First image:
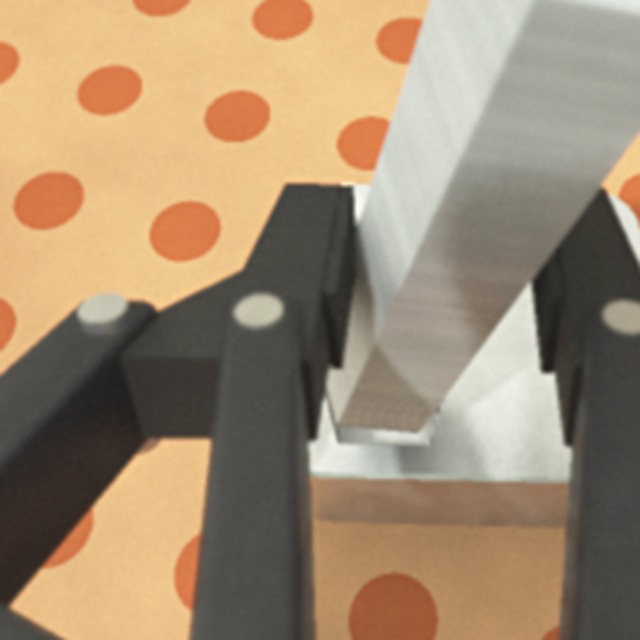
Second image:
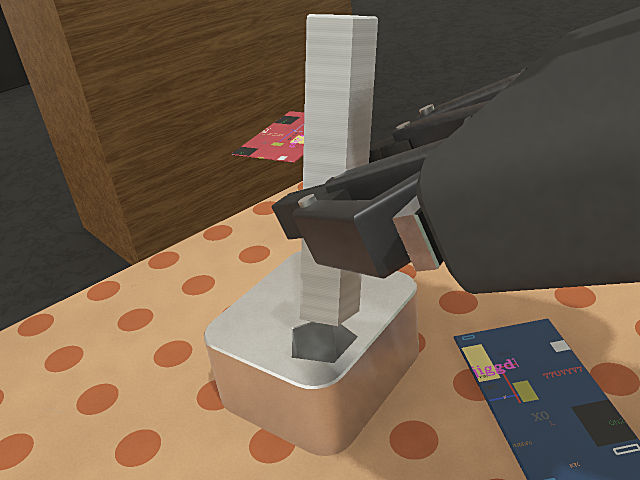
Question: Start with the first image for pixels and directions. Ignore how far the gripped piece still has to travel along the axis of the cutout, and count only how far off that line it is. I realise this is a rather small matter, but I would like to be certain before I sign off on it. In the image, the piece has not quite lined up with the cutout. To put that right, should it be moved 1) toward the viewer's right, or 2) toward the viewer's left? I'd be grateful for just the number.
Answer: 1
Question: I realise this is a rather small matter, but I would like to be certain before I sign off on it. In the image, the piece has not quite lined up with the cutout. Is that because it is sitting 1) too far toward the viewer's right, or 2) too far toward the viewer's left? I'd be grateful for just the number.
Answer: 2
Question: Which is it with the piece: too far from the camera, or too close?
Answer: Too close to the camera, 4 mm.
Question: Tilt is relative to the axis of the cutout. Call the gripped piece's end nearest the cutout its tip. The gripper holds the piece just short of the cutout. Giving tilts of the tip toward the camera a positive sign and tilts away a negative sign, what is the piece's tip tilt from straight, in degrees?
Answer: -3°
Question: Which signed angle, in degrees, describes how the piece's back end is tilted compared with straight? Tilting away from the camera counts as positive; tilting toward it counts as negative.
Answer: -3°
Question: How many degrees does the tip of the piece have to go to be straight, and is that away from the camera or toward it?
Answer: 3°, toward the camera
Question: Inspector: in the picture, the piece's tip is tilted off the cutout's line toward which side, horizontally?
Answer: Left
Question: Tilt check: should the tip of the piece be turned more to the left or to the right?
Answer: right
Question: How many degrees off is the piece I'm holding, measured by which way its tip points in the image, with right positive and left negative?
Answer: -13°
